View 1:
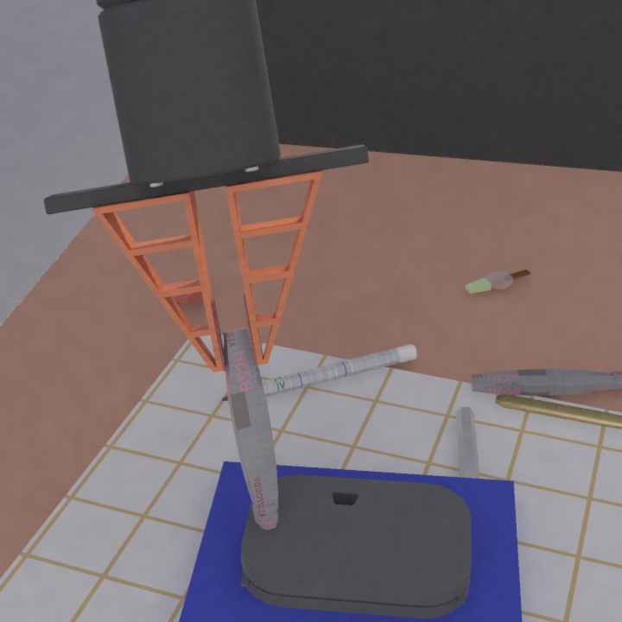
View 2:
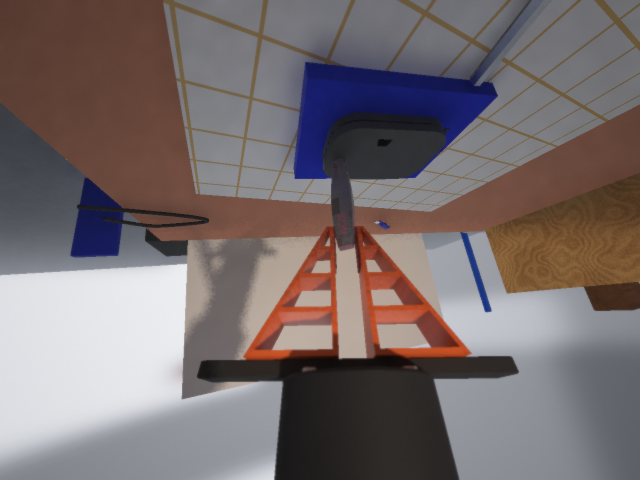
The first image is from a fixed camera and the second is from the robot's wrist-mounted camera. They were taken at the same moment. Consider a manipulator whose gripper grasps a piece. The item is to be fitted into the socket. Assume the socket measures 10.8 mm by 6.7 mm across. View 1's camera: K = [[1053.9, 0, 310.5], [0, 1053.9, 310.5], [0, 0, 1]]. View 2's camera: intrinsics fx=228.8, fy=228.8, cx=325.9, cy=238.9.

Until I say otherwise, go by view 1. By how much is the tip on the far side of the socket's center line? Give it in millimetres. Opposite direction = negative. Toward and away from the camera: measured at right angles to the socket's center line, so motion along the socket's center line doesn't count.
-15.9

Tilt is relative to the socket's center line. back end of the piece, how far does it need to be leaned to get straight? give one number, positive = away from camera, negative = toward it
-21°

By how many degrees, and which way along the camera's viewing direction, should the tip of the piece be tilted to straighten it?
21° away from the camera

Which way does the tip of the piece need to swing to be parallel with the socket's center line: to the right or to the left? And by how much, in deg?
Left, 8°

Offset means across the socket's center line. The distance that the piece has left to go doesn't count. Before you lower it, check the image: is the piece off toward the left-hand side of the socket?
Yes

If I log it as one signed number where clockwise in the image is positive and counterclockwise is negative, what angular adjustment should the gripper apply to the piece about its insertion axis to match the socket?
31°

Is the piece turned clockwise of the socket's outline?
No.
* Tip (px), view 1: (270, 527)
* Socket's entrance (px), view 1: (344, 498)
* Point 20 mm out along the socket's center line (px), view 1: (344, 461)
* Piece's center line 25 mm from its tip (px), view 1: (259, 468)
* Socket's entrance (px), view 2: (383, 142)
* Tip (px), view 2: (339, 160)
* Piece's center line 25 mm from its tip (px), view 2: (340, 181)
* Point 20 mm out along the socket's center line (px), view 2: (389, 167)
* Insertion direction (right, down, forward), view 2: [-0.13, -0.95, 0.28]
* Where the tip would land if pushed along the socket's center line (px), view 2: (339, 159)
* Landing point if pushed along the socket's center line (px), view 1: (270, 528)

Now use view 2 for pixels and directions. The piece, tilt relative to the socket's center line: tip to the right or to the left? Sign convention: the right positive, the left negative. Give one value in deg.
+1

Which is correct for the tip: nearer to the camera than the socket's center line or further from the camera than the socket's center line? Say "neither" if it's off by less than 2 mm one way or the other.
Further

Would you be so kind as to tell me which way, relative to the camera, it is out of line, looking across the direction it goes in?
Away from the camera
